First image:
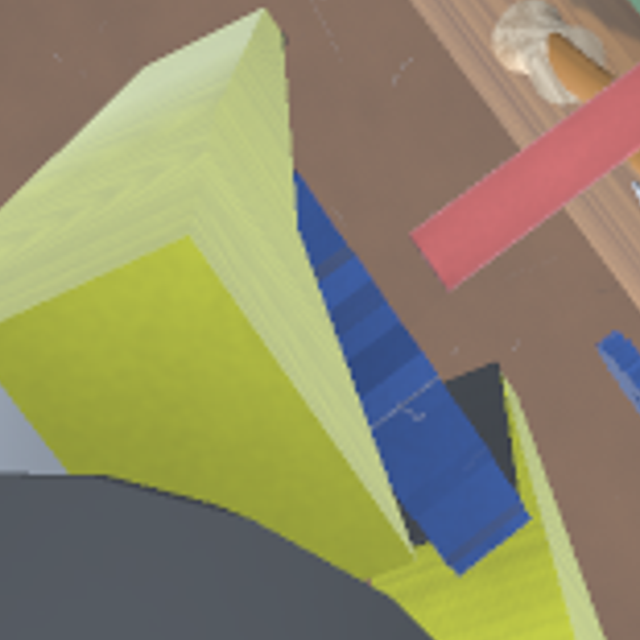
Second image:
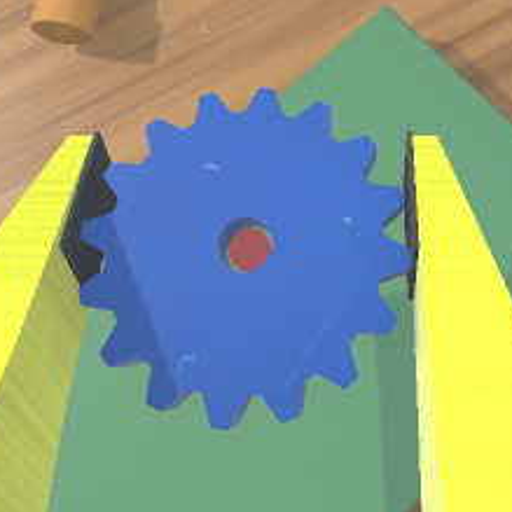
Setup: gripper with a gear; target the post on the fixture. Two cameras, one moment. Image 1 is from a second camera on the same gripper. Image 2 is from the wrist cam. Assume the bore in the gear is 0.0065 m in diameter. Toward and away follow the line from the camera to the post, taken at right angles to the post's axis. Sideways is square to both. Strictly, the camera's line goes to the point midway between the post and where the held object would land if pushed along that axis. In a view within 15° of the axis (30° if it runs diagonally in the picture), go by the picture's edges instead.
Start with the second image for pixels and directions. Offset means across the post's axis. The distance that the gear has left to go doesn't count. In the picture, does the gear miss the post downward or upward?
It misses downward in the picture.

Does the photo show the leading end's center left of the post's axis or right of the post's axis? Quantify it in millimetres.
1.2 mm right

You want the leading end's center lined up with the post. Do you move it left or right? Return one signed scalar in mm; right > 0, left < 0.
-1.2

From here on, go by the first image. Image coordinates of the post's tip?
(428, 262)

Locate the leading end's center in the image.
(377, 296)

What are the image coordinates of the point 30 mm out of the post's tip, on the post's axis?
(144, 474)

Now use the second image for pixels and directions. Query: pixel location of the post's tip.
(249, 249)

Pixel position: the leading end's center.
(252, 252)

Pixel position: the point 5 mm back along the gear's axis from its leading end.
(247, 246)

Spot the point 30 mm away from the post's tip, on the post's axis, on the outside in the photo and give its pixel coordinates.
(208, 202)

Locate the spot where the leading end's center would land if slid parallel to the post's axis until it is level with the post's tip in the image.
(258, 258)

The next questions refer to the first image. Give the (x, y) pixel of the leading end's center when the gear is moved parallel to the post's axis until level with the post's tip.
(427, 259)

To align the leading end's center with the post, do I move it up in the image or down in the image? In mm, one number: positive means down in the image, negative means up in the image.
+0.3

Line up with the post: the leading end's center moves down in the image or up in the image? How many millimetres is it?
0.3 mm down
